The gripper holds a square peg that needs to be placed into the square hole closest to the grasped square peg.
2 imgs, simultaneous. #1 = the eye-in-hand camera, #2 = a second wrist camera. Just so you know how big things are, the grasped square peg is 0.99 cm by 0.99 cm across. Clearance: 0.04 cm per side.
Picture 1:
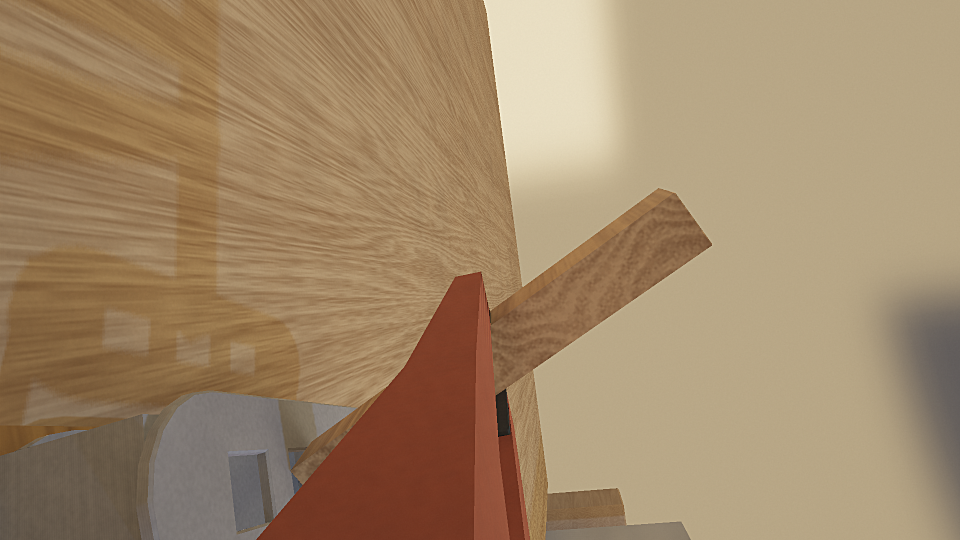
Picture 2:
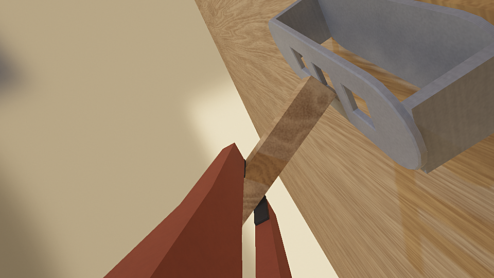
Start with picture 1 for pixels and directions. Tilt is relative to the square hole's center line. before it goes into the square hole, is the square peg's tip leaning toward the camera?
no
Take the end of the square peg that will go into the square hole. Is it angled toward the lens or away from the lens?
Away from the lens
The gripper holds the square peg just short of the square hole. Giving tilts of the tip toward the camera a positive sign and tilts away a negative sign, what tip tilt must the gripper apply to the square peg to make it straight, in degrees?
+12°
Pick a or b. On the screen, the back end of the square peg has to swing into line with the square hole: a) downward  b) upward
a
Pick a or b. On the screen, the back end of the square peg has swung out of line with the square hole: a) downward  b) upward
b
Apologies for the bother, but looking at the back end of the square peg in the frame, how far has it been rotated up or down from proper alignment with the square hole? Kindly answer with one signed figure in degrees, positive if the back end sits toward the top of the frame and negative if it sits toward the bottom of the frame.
+17°
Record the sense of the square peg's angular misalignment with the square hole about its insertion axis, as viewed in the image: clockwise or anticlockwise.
anticlockwise
